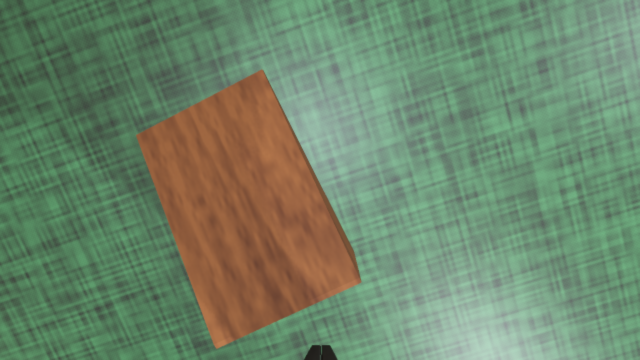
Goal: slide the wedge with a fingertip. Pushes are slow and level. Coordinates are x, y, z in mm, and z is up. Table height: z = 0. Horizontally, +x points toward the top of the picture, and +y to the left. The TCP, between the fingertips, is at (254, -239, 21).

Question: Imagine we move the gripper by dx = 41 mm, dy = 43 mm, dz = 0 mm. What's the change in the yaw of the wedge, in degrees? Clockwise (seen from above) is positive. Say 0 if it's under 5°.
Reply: 34

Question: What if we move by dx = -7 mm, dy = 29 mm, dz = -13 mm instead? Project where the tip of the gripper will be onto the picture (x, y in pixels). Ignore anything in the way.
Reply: (255, 350)

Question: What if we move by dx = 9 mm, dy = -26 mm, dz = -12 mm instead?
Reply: (382, 319)
